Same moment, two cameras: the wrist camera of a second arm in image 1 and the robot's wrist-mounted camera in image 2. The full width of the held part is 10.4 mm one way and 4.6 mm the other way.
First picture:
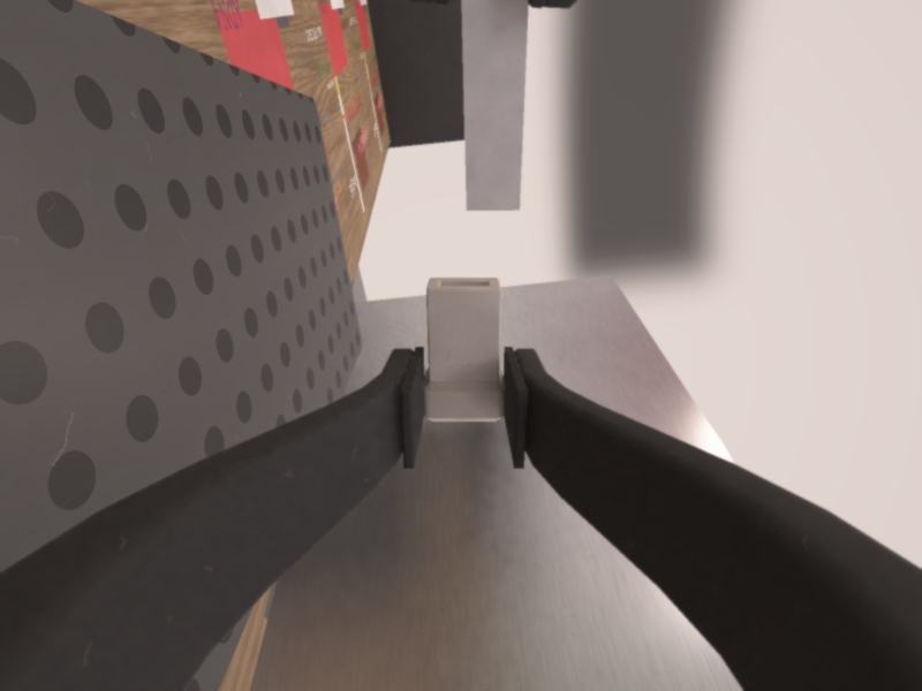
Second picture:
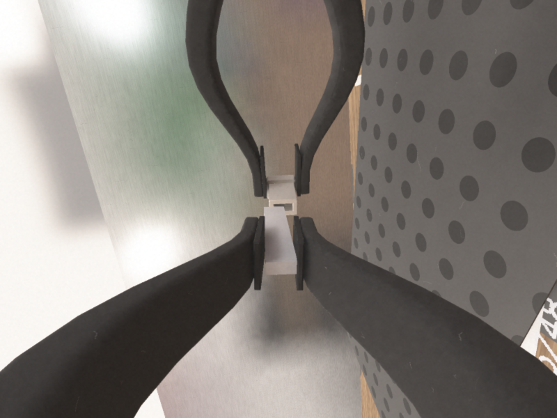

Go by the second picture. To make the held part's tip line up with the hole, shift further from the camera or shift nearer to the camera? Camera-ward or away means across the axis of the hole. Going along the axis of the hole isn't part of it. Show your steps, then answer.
The second picture: tip at (273, 210), hole at (283, 207)
The first picture: tip at (493, 206), hole at (463, 282)
Let g be the gap along the axis, d the offset away from the second picture's camera, and s the offset to the right in the second picture
s ≈ -5.5 mm
In the second picture it looks 1.0 mm out along the axis: 0.5 g + 0.87 d + 0.03 s = 1.0
In the first picture it looks 14.9 mm out along the axis: 0.97 g + 0.25 d - 0.01 s = 14.9
Solving: g = 17.6 mm, d = -8.8 mm
=> Further

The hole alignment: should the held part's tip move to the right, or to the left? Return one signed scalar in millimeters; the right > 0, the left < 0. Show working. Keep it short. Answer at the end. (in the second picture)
Tip at (273, 210), hole at (283, 207)
Gap along the axis ≈ 17.7 mm
Pushed straight in, it lands at (272, 195)
Its miss has a component of 9.4 px to the left
Scale that way ≈ 1.71 px/mm
Offset = 9.4 / 1.71 = 5.5 mm
=> 5.5

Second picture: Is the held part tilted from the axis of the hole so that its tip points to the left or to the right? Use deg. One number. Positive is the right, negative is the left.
-2

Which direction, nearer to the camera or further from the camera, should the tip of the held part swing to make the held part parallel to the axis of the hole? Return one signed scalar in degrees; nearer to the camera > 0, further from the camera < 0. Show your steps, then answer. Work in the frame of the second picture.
If it were straight, the held part would be seen about 30° from end-on
It's seen about 18° from end-on
Its rear end leans 30 - 18 = 12° nearer to the camera, so its tip points further from the camera
=> 12

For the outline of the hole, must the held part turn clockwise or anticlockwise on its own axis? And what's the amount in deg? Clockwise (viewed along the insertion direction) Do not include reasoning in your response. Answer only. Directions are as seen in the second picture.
3 deg anticlockwise

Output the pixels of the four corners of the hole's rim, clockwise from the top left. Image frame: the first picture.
(440, 279), (487, 279), (488, 285), (439, 285)

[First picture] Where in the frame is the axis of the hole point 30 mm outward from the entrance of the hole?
(463, 140)

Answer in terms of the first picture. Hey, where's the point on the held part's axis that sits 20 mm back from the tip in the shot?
(494, 93)

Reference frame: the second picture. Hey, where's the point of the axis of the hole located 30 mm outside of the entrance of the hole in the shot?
(286, 237)

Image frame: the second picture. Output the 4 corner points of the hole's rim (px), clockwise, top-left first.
(274, 204), (292, 203), (292, 211), (274, 212)

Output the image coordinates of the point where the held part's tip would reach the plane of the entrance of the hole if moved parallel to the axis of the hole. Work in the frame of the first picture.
(491, 293)
